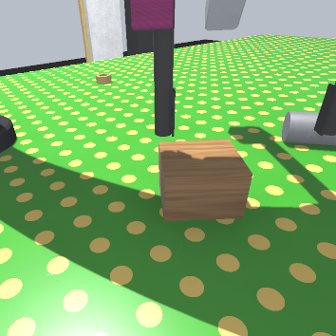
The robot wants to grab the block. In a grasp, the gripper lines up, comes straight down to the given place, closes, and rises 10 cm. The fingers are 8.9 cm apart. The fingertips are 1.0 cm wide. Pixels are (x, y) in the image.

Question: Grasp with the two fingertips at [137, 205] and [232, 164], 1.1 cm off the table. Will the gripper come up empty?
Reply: No.
